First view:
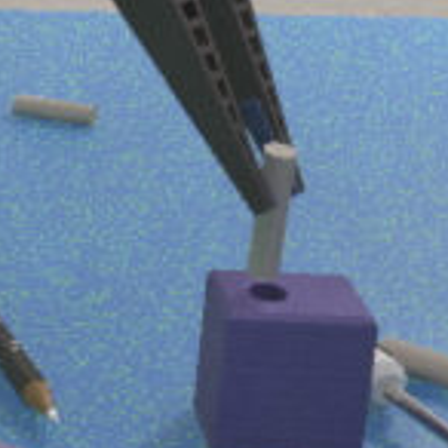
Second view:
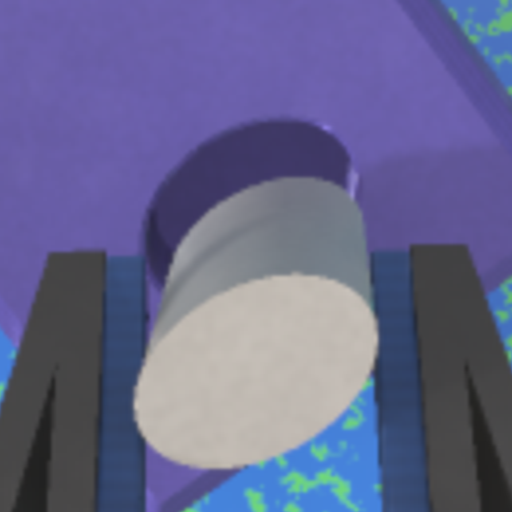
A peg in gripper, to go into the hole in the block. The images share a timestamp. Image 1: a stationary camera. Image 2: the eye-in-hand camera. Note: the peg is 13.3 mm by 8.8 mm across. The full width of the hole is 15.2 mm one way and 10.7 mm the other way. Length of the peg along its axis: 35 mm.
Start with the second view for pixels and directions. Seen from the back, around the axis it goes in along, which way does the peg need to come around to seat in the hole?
Counterclockwise

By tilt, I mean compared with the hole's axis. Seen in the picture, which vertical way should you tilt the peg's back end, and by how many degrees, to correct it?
Down, 2°

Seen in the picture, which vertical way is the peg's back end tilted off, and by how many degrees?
Up, 2°

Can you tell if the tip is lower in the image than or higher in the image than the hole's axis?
Lower

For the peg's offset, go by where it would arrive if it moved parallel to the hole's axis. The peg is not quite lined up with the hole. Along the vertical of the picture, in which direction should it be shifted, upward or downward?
Upward

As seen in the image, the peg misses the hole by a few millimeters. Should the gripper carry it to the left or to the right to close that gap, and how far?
To the left, 1.1 mm

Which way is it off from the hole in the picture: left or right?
Right

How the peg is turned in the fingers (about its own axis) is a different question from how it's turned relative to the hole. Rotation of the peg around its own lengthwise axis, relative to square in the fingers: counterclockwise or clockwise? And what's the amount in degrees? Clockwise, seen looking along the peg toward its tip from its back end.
Counterclockwise, 28°

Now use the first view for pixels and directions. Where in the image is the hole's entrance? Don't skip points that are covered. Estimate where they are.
(267, 291)

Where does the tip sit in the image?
(262, 272)

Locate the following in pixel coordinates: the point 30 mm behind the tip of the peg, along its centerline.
(278, 168)

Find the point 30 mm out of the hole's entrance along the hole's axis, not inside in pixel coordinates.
(279, 187)

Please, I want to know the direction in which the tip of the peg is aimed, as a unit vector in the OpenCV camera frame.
[-0.10, 0.95, 0.28]

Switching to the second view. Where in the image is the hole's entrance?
(250, 214)

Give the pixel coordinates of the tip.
(266, 255)

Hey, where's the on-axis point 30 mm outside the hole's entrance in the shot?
(245, 315)

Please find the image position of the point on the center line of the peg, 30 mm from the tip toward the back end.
(257, 351)

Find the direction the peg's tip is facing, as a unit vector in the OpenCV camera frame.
[0.04, -0.11, 0.99]

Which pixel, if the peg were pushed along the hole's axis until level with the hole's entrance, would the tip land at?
(266, 239)

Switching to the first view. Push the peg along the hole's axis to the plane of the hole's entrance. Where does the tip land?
(260, 291)
